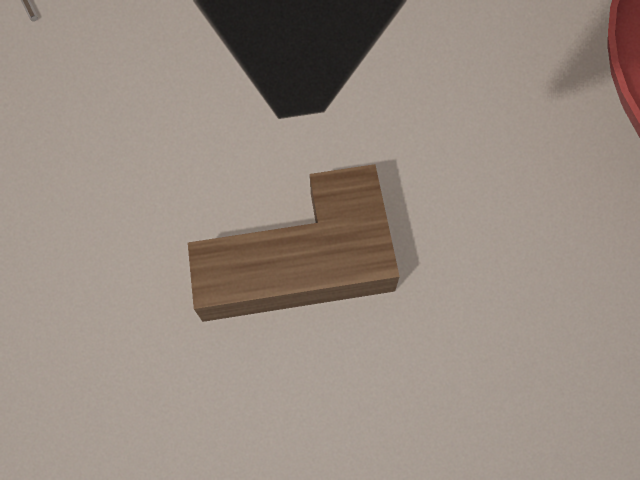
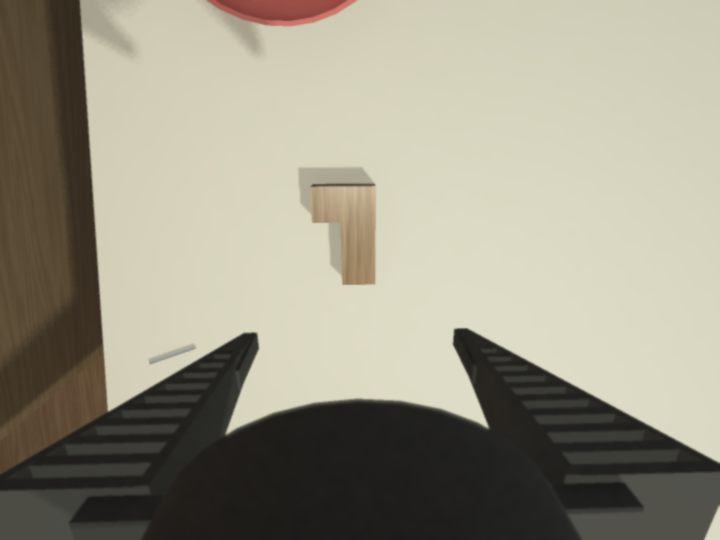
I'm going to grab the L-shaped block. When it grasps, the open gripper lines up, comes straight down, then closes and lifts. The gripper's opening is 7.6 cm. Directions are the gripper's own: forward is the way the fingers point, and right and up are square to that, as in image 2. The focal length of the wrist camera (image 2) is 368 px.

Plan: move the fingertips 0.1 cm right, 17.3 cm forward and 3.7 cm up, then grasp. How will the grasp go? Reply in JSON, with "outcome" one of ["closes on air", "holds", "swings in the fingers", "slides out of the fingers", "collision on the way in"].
{"outcome": "slides out of the fingers"}

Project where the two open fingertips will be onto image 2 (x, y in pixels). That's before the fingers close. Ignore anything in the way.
(307, 187) and (402, 186)

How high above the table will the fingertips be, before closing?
1.7 cm

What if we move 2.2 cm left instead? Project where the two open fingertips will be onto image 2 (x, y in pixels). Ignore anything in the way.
(202, 341) and (397, 337)

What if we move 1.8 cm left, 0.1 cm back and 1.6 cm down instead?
(217, 377) and (405, 373)

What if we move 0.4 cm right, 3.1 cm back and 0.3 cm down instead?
(248, 398) and (491, 393)

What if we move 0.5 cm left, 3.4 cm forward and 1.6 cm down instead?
(268, 332) and (423, 329)
